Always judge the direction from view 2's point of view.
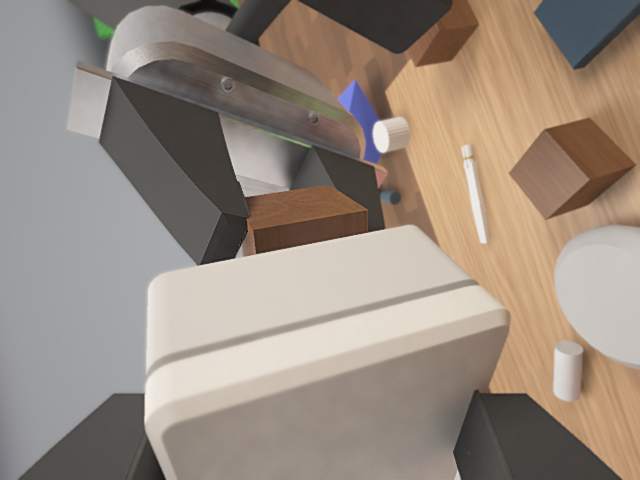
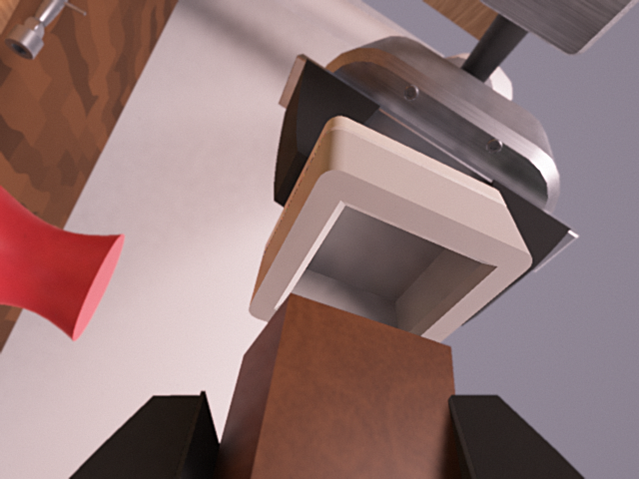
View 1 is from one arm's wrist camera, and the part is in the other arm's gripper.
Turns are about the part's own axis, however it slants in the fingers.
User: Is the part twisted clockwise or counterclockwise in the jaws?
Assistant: Clockwise
